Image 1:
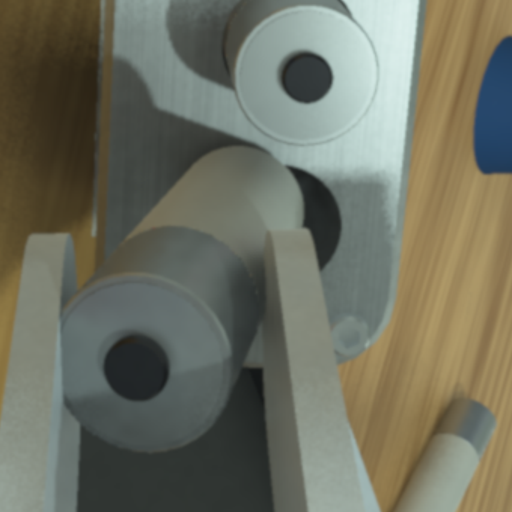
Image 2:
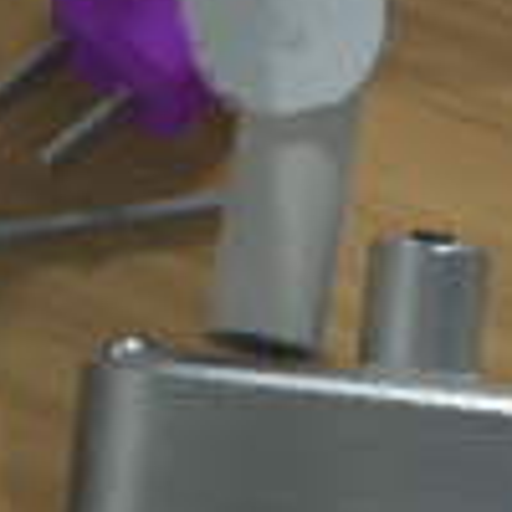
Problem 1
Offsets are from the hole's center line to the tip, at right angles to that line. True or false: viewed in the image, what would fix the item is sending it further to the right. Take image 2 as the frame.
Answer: False
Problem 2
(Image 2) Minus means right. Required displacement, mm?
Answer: 2.8 mm
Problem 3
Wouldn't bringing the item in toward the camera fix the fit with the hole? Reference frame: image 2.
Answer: Yes
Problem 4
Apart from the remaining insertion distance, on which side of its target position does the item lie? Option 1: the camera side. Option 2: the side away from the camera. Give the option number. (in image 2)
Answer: 2
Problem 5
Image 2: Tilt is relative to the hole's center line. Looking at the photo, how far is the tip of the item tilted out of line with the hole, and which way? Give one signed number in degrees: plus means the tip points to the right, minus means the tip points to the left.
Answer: -3°
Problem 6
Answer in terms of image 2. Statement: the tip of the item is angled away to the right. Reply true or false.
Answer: false
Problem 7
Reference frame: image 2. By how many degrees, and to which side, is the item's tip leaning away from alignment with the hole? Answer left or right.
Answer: 3 degrees, left
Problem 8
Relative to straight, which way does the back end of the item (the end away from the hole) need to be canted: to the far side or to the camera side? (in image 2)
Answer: Camera side
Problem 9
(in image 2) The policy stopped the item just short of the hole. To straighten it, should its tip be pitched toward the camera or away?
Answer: Its tip should be pitched away from the camera.
